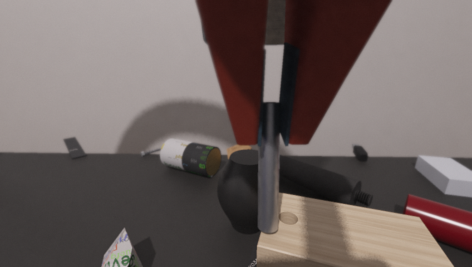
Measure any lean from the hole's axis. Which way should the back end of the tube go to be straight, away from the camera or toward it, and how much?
Toward the camera, 8.0 degrees.
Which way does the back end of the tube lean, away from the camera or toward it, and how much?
Away from the camera, 8.0 degrees.
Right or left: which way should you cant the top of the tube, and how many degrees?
Right, 2.2 degrees
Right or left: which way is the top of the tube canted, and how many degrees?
Left, 2.2 degrees
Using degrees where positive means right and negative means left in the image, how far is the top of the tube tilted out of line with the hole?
-2.2°
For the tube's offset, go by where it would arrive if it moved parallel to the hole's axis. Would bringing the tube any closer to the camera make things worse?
Yes
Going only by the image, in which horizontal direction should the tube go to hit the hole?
Rightward
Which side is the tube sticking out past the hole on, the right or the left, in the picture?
left
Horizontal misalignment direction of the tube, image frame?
left
